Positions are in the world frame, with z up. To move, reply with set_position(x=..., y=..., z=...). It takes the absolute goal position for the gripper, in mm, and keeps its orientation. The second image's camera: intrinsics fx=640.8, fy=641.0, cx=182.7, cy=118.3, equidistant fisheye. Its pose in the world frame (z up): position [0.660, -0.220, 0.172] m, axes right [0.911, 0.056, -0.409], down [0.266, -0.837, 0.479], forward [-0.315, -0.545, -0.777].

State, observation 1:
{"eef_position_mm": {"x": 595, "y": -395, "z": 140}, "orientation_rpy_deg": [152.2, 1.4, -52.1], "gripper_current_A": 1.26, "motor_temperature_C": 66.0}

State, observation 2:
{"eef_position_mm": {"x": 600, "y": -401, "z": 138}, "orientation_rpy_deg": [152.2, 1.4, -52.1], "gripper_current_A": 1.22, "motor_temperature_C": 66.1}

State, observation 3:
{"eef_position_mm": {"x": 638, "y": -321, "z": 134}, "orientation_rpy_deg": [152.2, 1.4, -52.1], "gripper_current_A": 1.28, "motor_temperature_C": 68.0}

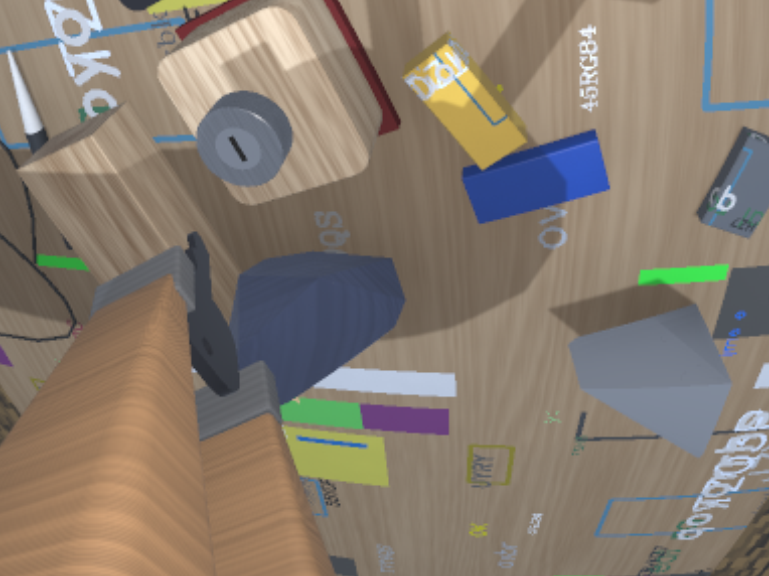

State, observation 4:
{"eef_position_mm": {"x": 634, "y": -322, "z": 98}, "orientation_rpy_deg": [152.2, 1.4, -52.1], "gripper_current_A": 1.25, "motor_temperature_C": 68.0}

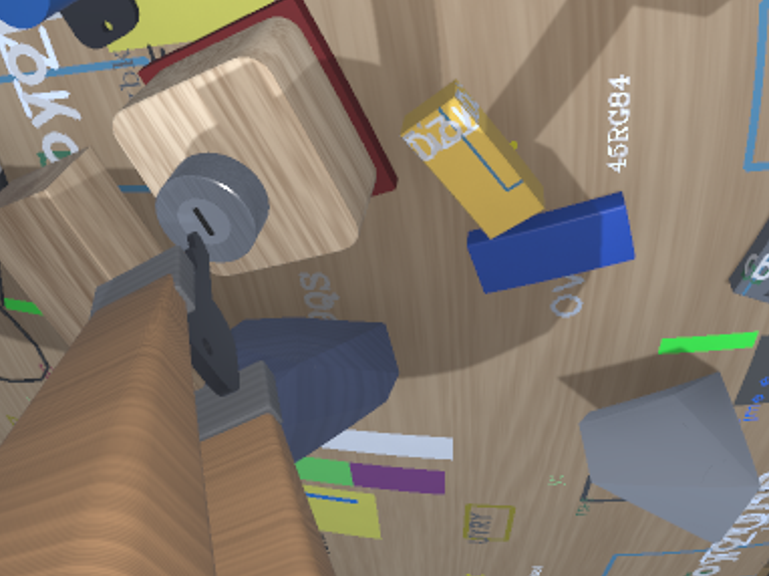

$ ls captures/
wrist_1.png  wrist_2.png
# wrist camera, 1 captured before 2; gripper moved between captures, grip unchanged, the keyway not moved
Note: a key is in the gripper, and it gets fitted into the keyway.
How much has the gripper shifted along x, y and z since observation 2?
{"x": 34, "y": 79, "z": -40}
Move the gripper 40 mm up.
set_position(x=634, y=-322, z=138)
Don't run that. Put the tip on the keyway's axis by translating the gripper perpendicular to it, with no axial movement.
set_position(x=633, y=-323, z=98)
